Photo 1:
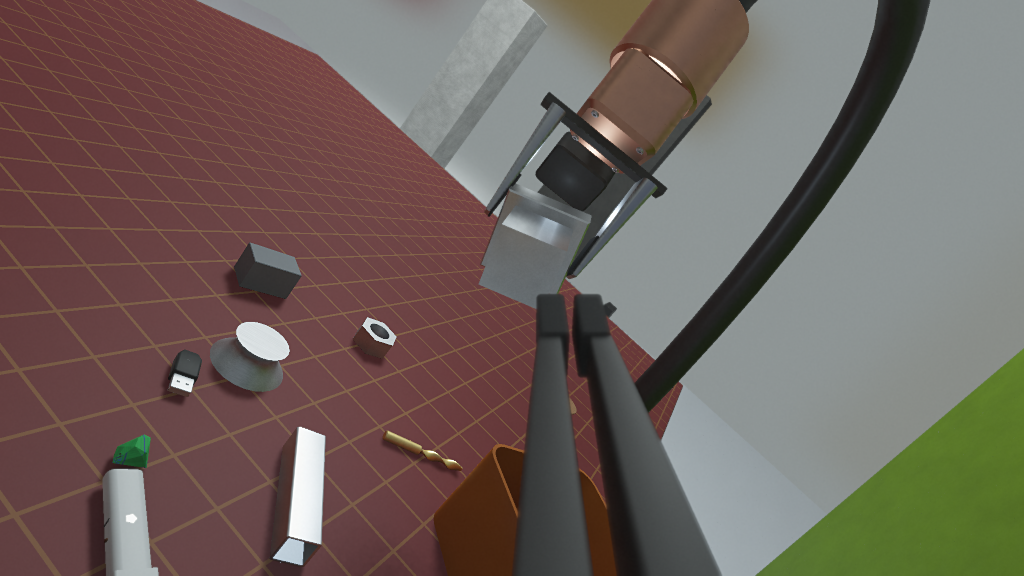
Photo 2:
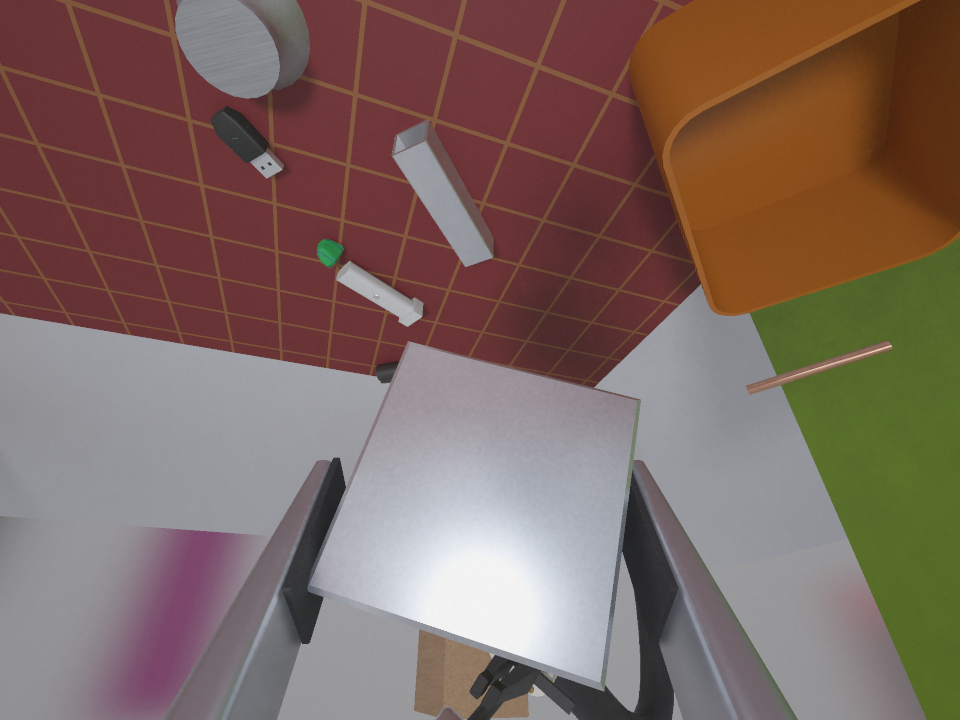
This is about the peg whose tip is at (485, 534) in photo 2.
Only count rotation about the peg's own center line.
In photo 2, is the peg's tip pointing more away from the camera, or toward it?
away
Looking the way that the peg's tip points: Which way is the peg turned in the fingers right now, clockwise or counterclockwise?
clockwise
